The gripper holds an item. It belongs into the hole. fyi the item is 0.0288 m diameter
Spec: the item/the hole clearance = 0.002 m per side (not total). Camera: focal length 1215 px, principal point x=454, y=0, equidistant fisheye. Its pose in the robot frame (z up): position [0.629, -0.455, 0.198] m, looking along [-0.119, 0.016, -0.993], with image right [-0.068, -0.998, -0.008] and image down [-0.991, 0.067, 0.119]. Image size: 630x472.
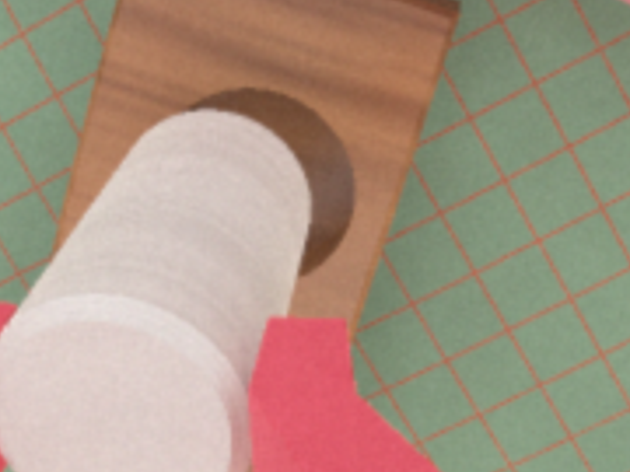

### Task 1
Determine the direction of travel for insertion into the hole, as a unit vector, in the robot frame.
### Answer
[0.00, 0.00, -1.00]

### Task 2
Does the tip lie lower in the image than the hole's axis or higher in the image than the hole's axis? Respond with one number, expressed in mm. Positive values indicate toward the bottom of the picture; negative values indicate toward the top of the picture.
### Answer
-1.7

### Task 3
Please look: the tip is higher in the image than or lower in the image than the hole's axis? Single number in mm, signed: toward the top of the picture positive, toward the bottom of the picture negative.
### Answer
1.7

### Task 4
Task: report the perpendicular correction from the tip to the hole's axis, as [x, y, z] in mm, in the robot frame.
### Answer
[-1.9, -3.4, 0.0]

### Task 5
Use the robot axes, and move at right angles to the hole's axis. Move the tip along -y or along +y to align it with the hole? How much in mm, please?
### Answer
3.4 mm -y

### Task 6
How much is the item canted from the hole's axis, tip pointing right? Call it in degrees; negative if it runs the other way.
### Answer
-1

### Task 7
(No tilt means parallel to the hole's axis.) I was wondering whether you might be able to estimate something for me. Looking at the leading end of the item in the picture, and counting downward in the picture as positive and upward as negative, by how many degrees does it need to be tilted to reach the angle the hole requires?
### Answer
+5°

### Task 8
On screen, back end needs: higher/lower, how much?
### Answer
Higher, 5°

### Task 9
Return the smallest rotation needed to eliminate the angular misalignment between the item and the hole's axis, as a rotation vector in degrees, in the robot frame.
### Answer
[-1, 5, 0]

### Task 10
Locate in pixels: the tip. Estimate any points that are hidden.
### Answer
x=216, y=198

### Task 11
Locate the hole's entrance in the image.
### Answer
x=252, y=189

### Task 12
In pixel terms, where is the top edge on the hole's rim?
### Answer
x=249, y=87

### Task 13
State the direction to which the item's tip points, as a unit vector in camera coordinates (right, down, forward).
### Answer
[-0.02, -0.21, 0.98]

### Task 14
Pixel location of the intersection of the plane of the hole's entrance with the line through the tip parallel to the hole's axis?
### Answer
x=230, y=178
